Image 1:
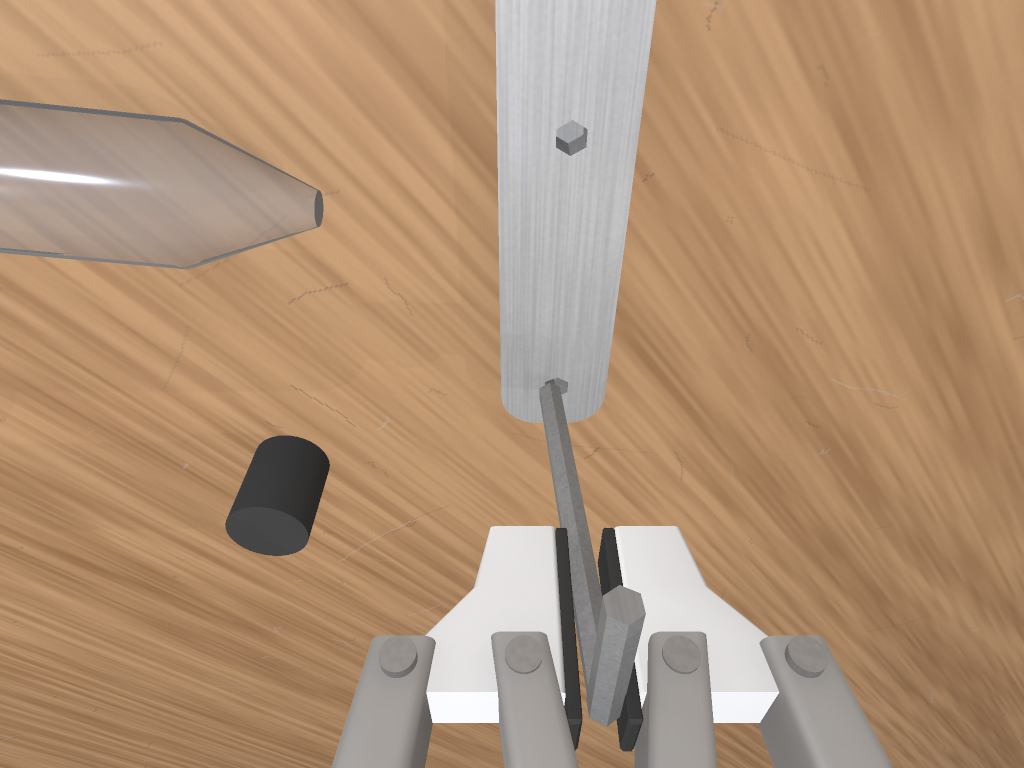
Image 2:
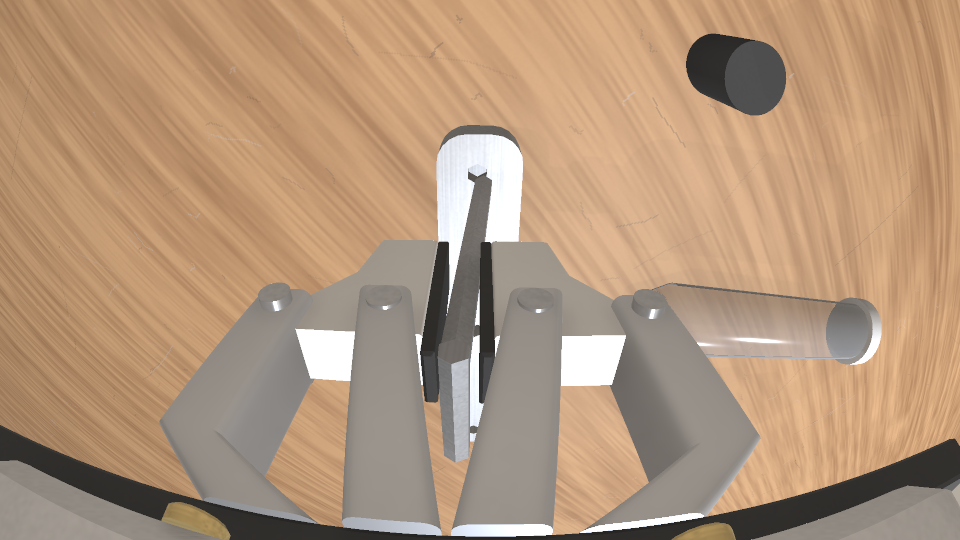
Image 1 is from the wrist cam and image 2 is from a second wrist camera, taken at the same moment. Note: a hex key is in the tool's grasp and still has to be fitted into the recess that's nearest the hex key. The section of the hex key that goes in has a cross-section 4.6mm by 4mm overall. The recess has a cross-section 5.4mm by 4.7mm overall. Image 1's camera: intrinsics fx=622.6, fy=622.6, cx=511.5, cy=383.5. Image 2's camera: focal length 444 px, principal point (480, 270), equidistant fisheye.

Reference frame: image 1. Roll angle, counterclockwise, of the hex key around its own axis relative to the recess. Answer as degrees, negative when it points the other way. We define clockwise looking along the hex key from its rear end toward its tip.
0.0
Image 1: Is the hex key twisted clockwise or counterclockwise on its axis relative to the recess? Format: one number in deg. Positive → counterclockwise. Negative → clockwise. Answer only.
0.0
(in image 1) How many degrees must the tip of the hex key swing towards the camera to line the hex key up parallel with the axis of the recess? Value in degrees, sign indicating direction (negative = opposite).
1.3
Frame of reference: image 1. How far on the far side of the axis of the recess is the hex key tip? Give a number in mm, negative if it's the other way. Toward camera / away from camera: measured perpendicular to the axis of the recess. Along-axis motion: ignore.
-2
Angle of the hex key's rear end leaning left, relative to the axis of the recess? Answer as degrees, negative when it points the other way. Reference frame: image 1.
-4.1
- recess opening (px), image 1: (556, 387)
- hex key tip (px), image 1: (549, 391)
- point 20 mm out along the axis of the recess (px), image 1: (562, 460)
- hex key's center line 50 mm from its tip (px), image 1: (591, 625)
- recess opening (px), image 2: (477, 173)
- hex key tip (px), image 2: (483, 183)
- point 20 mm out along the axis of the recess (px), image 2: (476, 206)
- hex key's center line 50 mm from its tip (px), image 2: (461, 315)
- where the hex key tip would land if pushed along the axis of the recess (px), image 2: (483, 179)
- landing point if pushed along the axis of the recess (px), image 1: (548, 381)
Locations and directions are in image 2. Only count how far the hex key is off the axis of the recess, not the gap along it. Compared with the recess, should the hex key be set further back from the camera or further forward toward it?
Further forward
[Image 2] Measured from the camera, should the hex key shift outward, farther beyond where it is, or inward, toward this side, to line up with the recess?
Inward
